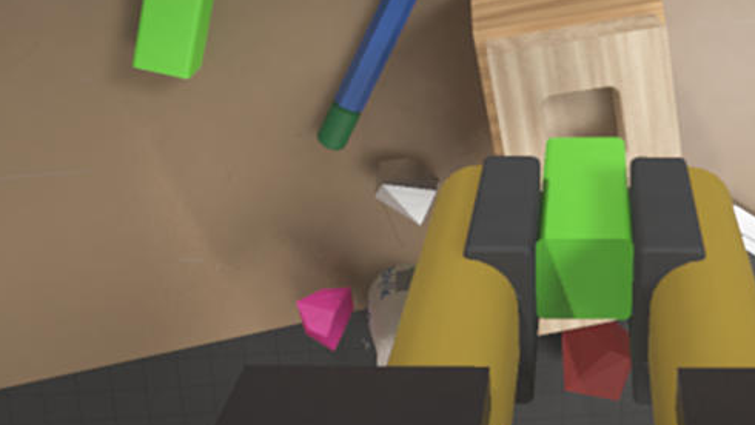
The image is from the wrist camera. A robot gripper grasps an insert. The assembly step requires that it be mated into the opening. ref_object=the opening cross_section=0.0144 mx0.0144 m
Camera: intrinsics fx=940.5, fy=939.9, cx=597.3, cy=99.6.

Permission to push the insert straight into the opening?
No. Swing the insert's back end 9.0° right and 3.8° to the near side, pivoting on its tip. Turn it 8.2° counterclockwise, as seen from its back end. Shift the insert 2.7 mm right and 1.2 mm to the far side. Then guide it straight in.
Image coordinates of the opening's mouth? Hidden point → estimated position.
(585, 128)
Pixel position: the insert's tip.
(585, 173)
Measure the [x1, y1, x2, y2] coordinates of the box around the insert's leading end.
[545, 137, 625, 207]
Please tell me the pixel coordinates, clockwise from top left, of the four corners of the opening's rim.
(540, 98), (618, 85), (628, 157), (552, 171)
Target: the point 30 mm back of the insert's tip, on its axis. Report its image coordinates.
(584, 278)
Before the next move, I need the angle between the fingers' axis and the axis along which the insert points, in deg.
0.0°
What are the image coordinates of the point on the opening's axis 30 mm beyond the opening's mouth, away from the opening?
(609, 189)
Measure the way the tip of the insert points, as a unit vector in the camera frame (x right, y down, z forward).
[-0.01, -0.39, 0.92]
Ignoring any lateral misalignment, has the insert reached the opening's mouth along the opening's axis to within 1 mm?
no
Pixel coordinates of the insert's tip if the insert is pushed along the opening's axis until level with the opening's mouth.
(569, 128)
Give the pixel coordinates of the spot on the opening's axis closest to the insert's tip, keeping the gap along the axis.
(603, 173)
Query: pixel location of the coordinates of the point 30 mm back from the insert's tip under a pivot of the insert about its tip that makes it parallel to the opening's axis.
(613, 254)
